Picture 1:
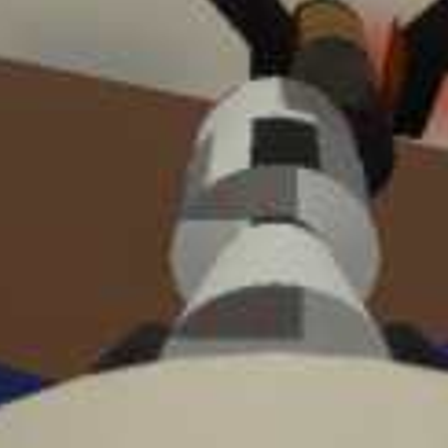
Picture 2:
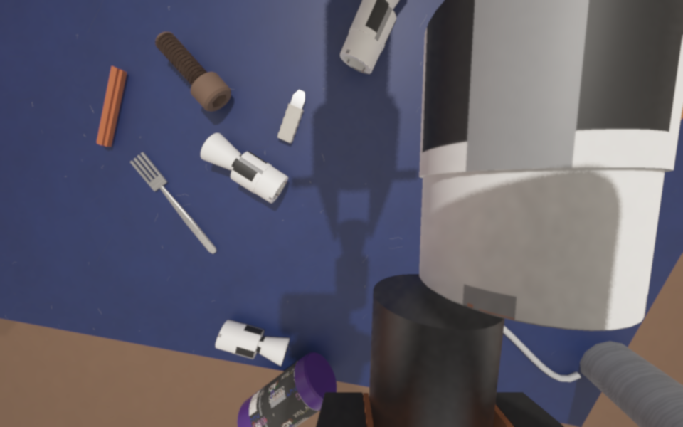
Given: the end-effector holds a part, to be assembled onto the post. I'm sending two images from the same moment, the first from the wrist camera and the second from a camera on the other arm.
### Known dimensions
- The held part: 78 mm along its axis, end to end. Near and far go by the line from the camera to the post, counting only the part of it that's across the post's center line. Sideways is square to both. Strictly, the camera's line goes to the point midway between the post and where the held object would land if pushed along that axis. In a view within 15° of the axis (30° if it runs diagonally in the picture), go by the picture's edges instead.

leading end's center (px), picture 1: (275, 152)
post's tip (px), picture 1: (341, 157)
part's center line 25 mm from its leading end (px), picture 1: (275, 206)
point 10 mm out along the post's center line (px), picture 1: (344, 176)
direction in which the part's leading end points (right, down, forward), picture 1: [0.00, -0.34, 0.94]
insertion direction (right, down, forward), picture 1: [0.01, -0.31, 0.95]
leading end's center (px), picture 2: (509, 283)
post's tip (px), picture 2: (433, 295)
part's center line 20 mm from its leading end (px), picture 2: (518, 174)
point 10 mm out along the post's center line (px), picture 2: (437, 242)
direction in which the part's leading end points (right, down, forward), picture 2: [0.00, 0.99, 0.11]
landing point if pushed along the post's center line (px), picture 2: (508, 297)
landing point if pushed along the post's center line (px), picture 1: (275, 147)

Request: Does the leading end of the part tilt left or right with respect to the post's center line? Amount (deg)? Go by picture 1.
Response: 0.5 deg left

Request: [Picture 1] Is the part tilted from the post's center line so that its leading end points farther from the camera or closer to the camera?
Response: closer

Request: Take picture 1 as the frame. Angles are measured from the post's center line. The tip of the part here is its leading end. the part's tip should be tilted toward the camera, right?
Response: no

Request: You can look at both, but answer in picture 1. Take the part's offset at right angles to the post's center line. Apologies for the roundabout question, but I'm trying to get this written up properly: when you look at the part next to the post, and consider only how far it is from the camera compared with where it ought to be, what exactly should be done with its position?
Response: Move it farther from the camera

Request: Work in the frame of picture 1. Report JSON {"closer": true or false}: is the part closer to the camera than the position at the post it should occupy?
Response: {"closer": true}
